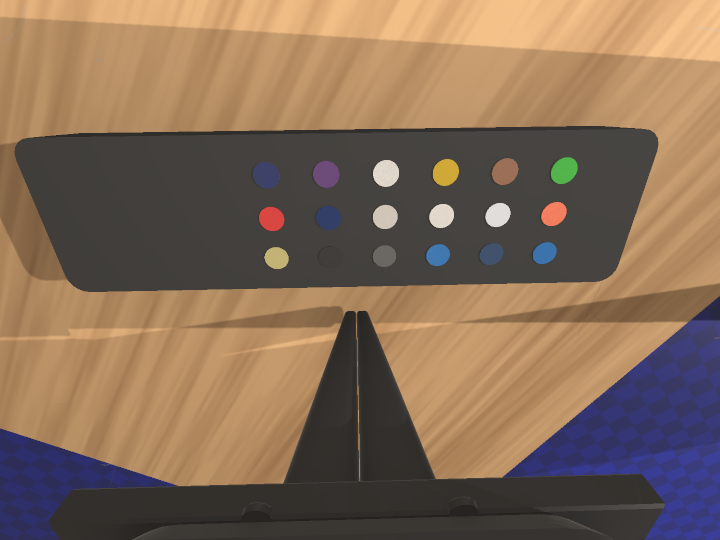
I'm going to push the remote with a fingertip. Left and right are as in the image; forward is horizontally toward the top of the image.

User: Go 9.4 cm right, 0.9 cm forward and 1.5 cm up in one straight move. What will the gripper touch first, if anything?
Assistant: Nothing
